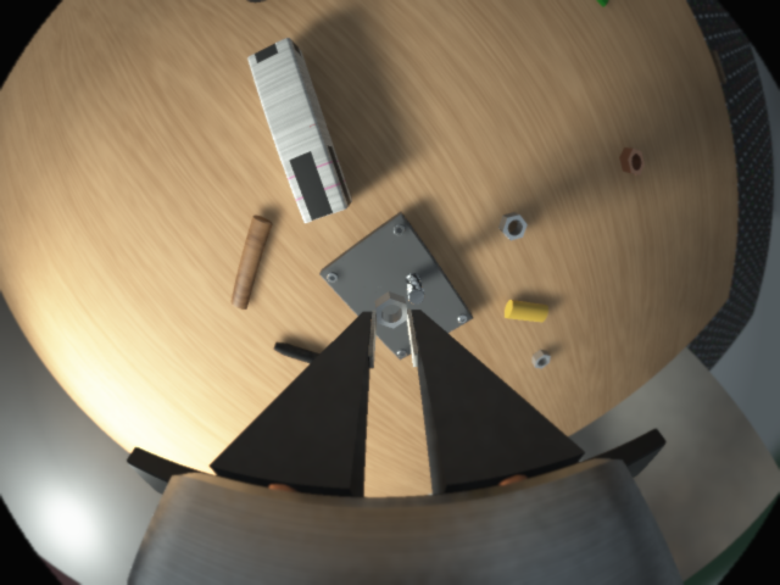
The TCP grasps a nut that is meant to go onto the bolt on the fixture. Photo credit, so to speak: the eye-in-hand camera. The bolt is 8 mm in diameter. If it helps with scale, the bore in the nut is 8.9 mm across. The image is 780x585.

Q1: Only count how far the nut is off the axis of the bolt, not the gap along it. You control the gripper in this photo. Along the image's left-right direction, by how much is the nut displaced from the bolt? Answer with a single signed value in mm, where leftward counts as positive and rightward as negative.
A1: +12.0 mm
